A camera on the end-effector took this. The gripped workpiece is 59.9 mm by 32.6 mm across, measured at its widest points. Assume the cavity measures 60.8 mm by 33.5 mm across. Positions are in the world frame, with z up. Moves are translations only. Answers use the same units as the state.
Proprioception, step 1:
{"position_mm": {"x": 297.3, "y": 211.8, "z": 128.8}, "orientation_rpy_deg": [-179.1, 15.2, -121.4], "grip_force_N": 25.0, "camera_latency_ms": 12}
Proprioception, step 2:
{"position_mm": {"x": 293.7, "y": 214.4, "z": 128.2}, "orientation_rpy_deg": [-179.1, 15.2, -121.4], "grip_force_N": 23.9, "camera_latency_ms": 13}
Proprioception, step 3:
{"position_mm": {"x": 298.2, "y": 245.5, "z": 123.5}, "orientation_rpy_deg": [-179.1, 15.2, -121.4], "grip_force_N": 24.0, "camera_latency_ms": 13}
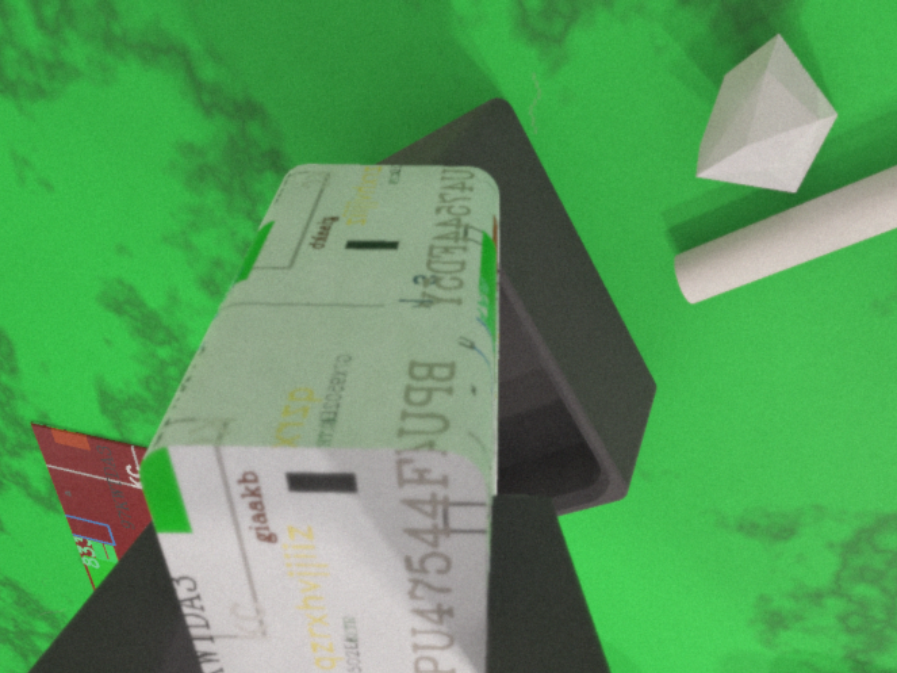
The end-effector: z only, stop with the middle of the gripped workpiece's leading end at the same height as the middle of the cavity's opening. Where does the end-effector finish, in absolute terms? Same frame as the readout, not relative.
{"x": 298.2, "y": 245.5, "z": 118.7}
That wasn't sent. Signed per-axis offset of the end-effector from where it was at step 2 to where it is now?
{"x": 4.5, "y": 31.1, "z": -4.7}
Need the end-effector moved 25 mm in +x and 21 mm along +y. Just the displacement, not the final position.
{"x": 25.0, "y": 21.0, "z": 0.0}
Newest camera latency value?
13 ms
